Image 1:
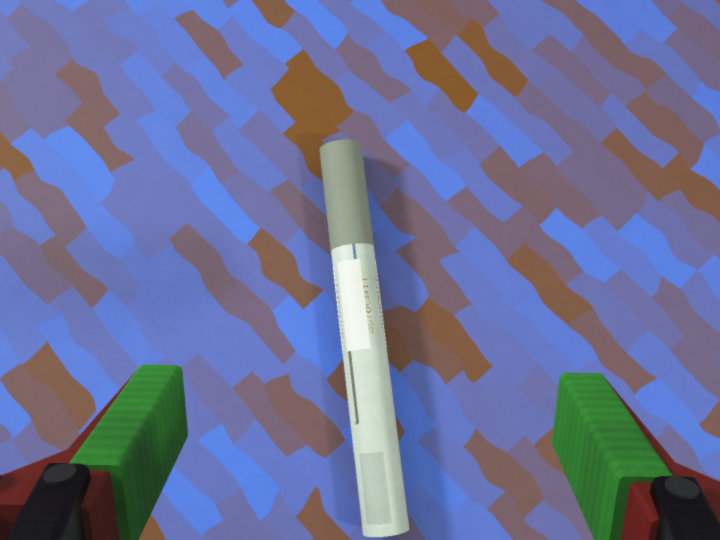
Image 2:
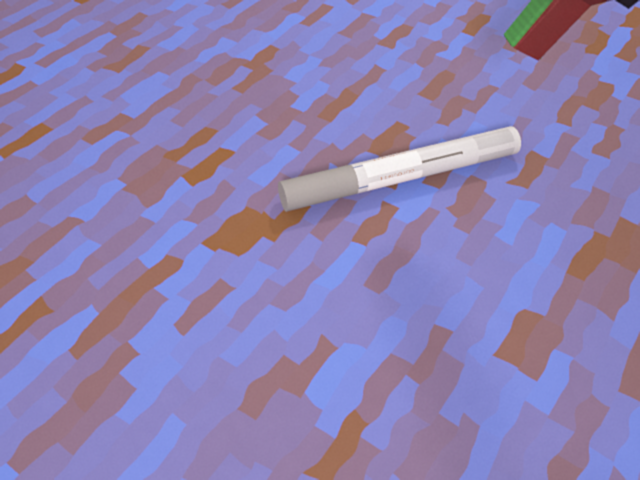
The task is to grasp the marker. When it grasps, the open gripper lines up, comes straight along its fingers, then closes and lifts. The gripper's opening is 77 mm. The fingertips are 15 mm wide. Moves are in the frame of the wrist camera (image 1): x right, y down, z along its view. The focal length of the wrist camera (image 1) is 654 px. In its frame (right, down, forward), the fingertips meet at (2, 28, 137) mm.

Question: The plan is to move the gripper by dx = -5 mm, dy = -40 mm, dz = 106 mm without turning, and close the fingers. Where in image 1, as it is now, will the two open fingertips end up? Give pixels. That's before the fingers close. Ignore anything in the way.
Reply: (247, 237) and (455, 240)

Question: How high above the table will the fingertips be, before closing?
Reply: 9 mm

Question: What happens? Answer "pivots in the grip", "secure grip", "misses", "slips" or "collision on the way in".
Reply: secure grip

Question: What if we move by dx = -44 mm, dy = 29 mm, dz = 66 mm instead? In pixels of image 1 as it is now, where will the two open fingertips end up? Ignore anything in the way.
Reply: (99, 452) and (347, 457)

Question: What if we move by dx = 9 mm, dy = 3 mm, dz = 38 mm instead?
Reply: (257, 385) and (546, 391)

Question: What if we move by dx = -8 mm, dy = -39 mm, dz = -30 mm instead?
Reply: (88, 201) and (561, 208)

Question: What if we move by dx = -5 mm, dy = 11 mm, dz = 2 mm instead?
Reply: (164, 451) and (527, 458)

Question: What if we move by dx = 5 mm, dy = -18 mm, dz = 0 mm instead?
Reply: (211, 315) and (581, 322)
